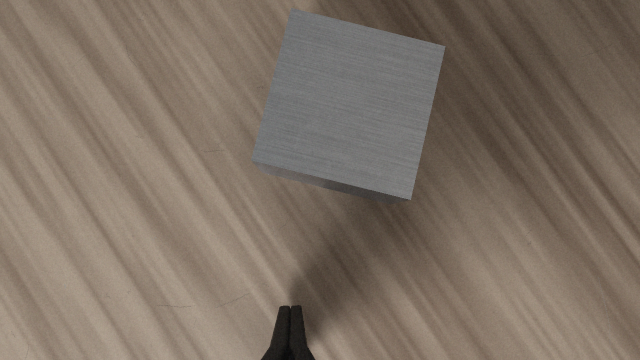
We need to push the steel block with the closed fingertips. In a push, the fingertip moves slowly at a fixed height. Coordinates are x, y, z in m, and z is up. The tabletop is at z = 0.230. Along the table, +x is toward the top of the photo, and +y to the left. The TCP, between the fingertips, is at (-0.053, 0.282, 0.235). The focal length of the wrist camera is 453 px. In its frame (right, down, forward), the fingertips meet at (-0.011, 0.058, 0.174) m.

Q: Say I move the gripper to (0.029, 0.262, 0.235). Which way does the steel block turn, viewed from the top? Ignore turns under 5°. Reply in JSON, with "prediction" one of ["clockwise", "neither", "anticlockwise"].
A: {"prediction": "neither"}
